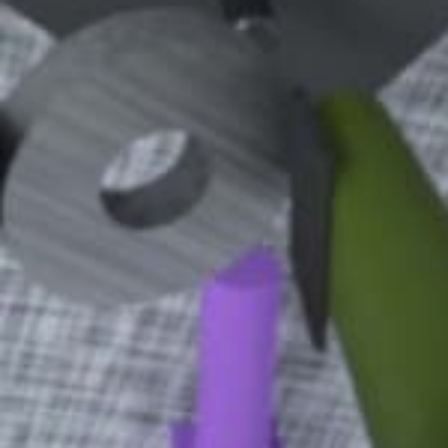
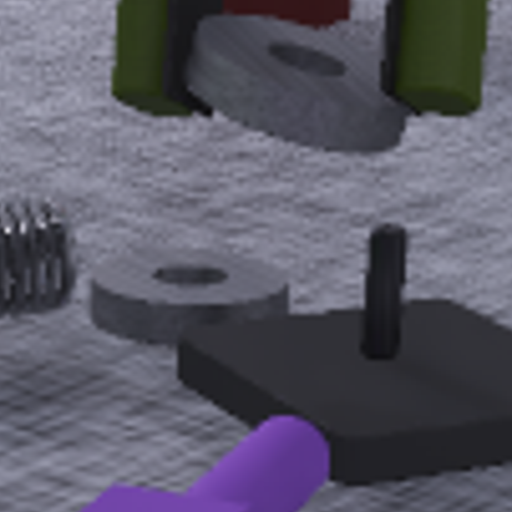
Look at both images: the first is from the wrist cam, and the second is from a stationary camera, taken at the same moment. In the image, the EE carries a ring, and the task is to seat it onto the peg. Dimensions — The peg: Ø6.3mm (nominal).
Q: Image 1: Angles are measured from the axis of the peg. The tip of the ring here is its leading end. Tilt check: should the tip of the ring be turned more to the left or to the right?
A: right
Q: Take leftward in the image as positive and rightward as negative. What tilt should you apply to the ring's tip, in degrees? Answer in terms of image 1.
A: -15°
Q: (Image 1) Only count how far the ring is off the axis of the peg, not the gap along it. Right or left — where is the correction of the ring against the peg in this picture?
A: Right
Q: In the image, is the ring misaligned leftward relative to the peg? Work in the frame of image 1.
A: Yes
